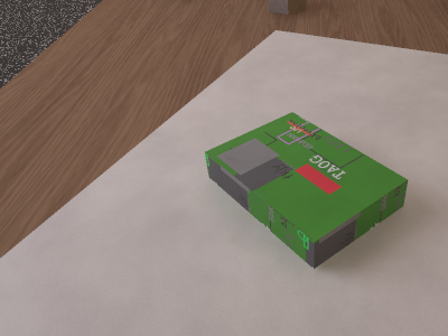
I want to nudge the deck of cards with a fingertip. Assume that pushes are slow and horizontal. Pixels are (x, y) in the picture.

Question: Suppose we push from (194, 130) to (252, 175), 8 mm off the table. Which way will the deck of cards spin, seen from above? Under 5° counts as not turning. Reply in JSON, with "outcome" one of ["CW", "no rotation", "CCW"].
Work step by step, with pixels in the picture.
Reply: In the picture, it goes mostly right.
The center of mass is at (301, 178).
The push's line passes below the center of mass.
Pushing right, below the center of mass, turns it counterclockwise.
Answer: {"outcome": "CCW"}
